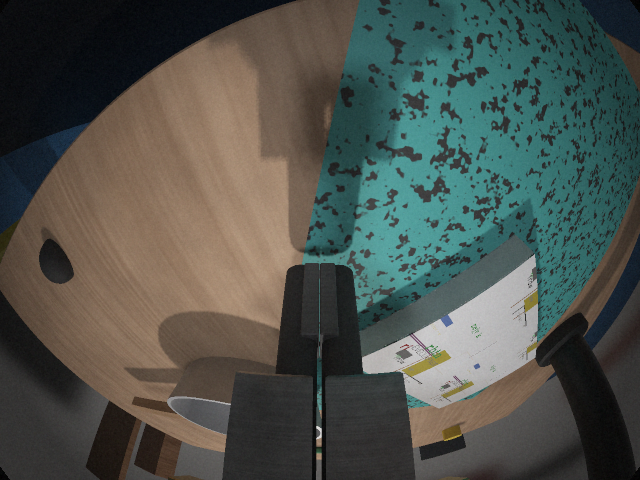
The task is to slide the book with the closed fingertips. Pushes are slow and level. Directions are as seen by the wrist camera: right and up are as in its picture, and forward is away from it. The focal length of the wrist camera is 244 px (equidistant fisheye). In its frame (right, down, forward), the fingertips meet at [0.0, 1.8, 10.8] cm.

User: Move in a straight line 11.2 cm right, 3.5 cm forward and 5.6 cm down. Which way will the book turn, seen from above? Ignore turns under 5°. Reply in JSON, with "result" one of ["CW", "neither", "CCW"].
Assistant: {"result": "CW"}
